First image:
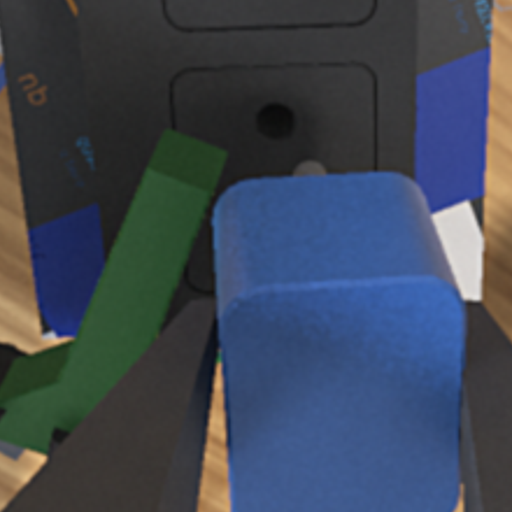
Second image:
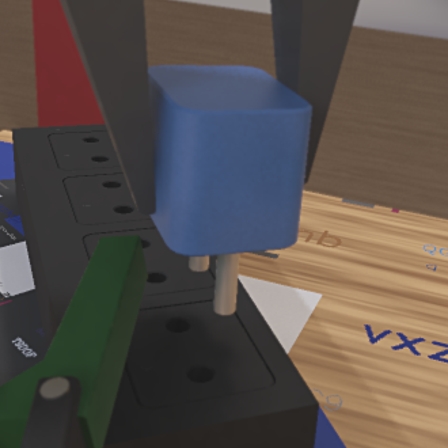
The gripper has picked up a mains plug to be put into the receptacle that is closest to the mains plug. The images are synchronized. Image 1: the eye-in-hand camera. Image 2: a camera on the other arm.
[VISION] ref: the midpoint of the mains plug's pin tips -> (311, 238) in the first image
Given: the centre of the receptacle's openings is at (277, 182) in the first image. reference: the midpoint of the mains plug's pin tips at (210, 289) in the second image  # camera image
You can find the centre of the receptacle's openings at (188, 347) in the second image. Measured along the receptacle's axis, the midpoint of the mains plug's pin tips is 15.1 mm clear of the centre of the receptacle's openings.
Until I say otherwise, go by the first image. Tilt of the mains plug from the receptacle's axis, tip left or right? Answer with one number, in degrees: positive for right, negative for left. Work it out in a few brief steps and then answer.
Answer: Tip at (311, 238)
30 mm back along its center line: (332, 351)
If it were straight, that would be at (325, 357)
The difference has a component of 7.6 px right
At about 8.51 px/mm, that's 7.6 / 8.51 = 0.9 mm
Its rear end leans asin(0.9 / 30) = 2° that way, so its tip points left
Answer: -2
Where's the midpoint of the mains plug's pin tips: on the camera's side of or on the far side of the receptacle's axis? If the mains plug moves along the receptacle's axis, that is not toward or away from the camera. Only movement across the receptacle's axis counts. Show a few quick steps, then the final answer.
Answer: The first image: tip at (311, 238), receptacle at (277, 182)
The second image: tip at (210, 289), receptacle at (188, 347)
Let g be the gap along the axis, d the offset away from the first image's camera, and s the offset to the right in the first image
s ≈ 3.9 mm
In the first image it looks 7.9 mm out along the axis: 0.43 g + 0.9 d - 0.02 s = 7.9
In the second image it looks 12.3 mm out along the axis: 0.82 g - 0.54 d + 0.19 s = 12.3
Solving: g = 15.2 mm, d = 1.6 mm
Answer: Far side
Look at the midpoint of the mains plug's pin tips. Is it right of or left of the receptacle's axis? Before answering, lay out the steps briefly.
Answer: Tip at (311, 238), receptacle at (277, 182)
Gap along the axis ≈ 15.1 mm
Pushed straight in, it lands at (305, 189)
Its miss has a component of 26.6 px right
Scale that way ≈ 6.84 px/mm
Offset = 26.6 / 6.84 = 3.9 mm
Answer: Right
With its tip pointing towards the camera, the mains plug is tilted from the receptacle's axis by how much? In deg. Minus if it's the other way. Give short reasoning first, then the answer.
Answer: Tip at (311, 238)
30 mm back along its center line: (332, 351)
If it were straight, that would be at (325, 357)
The difference has a component of 5.2 px towards the camera
At about 7.14 px/mm, that's 5.2 / 7.14 = 0.7 mm
Its rear end leans asin(0.7 / 30) = 1° that way, so its tip points away from the camera
Answer: -1
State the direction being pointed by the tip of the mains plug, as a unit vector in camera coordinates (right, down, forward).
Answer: [-0.13, -0.46, 0.88]
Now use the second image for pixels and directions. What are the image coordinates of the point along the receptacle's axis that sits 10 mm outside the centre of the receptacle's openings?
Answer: (190, 308)
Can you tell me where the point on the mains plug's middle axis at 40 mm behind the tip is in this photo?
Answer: (222, 107)
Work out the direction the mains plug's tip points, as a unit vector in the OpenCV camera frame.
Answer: [-0.09, 0.92, 0.37]
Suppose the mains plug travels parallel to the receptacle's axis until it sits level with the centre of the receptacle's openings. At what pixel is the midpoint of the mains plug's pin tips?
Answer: (208, 348)
